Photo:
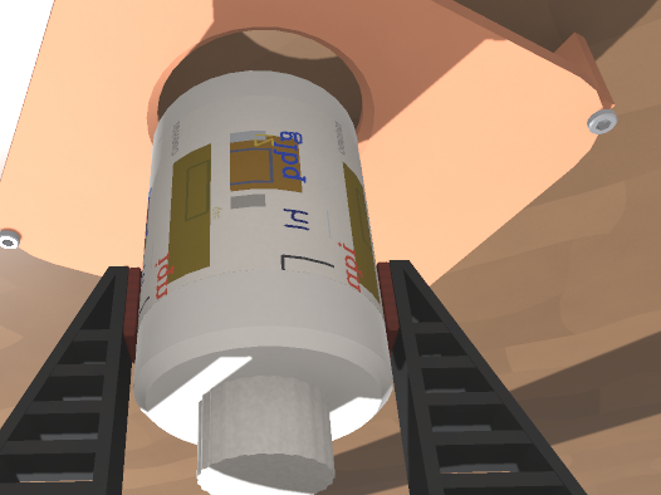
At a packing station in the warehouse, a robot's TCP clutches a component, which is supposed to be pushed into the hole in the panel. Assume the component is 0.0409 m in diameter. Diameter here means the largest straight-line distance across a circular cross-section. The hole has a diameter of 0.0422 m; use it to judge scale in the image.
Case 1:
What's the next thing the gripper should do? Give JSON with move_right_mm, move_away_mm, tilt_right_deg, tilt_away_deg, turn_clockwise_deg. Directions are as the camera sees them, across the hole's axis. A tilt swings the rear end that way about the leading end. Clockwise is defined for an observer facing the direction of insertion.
{"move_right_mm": 1.3, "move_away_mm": -1.3, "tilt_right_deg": 0, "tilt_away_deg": 0, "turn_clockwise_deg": 0}

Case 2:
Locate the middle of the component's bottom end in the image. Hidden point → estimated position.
(254,149)

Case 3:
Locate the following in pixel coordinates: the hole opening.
(260,127)

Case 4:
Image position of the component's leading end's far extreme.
(257,210)

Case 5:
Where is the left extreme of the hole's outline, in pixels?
(157,131)

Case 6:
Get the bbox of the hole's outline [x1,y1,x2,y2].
[156, 37, 364, 198]

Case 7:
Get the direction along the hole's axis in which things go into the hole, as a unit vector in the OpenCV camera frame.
[-0.01, -0.83, 0.55]

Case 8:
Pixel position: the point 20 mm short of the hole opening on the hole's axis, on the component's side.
(263,200)

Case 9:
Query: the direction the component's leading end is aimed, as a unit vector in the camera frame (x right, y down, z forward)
[-0.02, -0.83, 0.55]

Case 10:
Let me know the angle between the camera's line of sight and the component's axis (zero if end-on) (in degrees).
43

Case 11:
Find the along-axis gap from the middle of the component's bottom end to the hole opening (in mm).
4.7

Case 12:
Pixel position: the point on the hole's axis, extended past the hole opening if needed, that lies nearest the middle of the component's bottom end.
(261,143)

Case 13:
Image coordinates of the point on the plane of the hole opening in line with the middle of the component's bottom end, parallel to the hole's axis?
(254,132)
